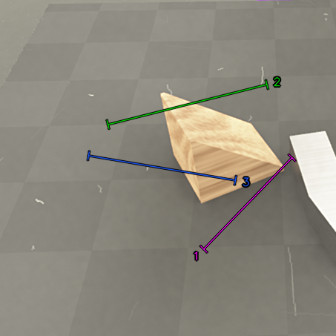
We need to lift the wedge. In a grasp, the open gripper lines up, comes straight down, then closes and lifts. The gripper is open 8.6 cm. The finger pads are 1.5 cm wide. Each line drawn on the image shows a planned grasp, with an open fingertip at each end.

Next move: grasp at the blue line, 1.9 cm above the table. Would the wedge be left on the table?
Yes.
